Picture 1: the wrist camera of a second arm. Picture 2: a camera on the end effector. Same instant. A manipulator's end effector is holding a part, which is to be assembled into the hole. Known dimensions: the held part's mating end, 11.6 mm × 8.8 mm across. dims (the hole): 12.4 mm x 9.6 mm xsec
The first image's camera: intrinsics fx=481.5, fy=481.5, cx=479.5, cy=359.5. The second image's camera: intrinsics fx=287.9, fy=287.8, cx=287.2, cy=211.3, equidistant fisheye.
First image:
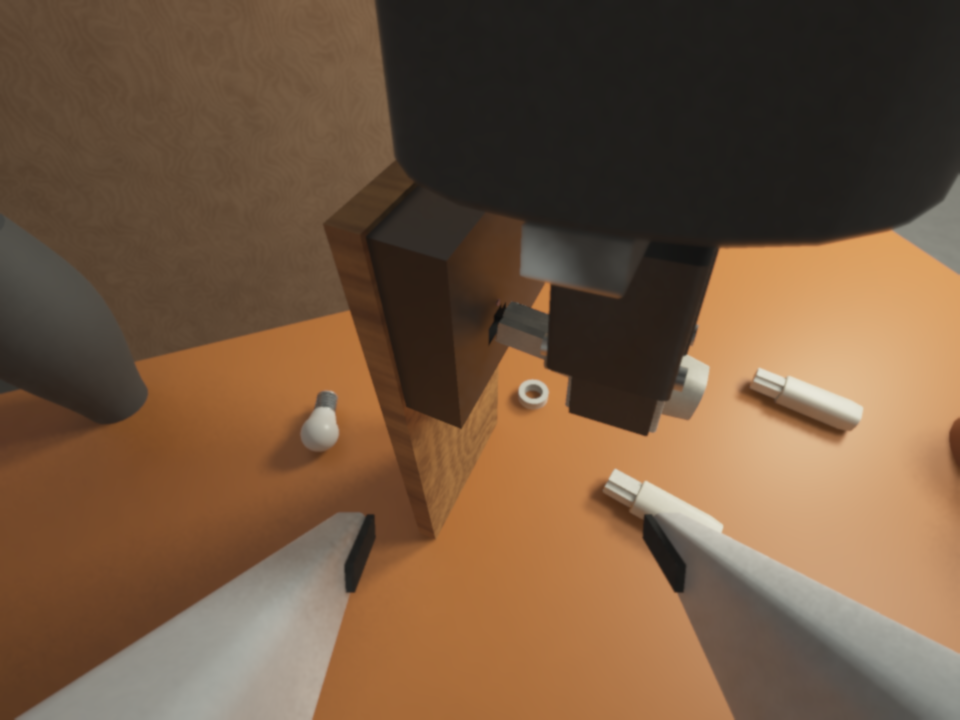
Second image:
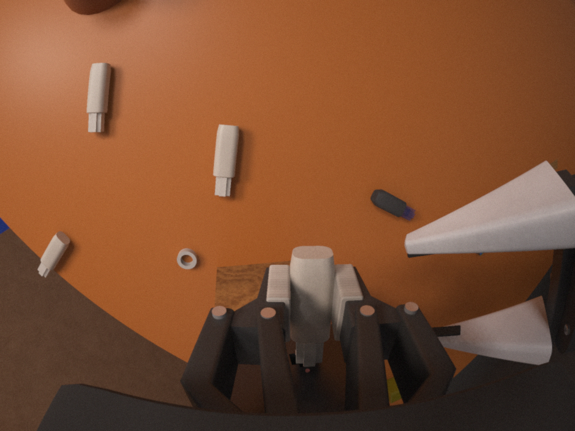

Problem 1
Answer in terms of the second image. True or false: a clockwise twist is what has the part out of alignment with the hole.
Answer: True

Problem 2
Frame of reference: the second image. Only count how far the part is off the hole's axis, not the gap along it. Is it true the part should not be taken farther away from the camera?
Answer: No

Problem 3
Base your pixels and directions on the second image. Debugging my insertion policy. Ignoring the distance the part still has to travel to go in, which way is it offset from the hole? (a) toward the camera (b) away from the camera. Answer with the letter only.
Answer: a

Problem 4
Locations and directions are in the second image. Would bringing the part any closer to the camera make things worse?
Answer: Yes

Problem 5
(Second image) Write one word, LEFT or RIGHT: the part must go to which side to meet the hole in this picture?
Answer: LEFT

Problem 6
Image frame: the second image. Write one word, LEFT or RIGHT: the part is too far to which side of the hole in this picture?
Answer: RIGHT

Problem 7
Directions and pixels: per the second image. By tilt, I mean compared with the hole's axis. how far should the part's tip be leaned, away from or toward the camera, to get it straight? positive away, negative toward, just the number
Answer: +3°

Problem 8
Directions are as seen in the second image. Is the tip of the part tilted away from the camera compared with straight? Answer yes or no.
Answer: no

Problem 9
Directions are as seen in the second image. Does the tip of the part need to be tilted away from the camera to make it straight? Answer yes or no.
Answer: yes
